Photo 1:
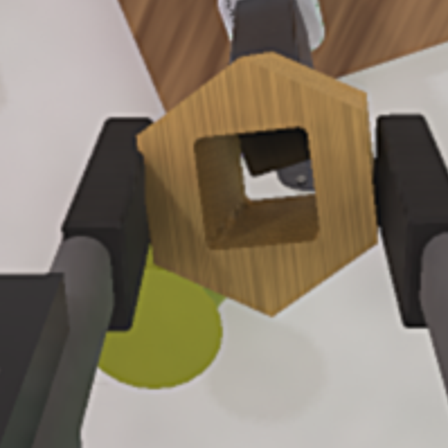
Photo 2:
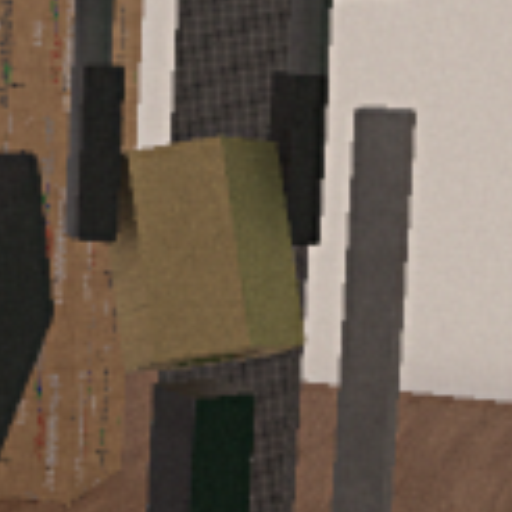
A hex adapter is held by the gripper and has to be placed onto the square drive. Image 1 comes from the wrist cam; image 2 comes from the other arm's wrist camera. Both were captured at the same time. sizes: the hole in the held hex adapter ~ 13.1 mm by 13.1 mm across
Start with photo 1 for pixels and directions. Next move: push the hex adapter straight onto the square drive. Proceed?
No. Swing the hex adapter's tail end 6° to the right and 17° away from the viewer, pivoting on its leading end. Turn it 12° anticlockwise, as seen from its tail end. Shift the hex adapter 1.1 mm to the left and 1.4 mm toward the viewer. Then slide it straight on.
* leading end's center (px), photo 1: x=284, y=152
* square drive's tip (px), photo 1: x=276, y=130
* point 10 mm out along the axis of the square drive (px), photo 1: x=277, y=157
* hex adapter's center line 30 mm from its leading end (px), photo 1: x=260, y=184
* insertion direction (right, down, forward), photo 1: [0.00, -0.39, 0.92]
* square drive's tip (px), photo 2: x=204, y=387
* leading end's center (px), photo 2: x=215, y=358
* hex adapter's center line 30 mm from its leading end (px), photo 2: x=190, y=178
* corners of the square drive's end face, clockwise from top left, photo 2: x=150, y=383, x=215, y=377, x=258, y=392, x=192, y=399
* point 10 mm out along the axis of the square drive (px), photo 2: x=207, y=327
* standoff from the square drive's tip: 5.0 mm
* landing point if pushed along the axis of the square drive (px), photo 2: x=213, y=389
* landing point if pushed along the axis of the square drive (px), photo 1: x=284, y=139
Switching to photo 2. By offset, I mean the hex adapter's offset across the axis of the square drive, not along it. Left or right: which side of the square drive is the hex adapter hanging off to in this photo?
right
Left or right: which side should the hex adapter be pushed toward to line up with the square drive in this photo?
left
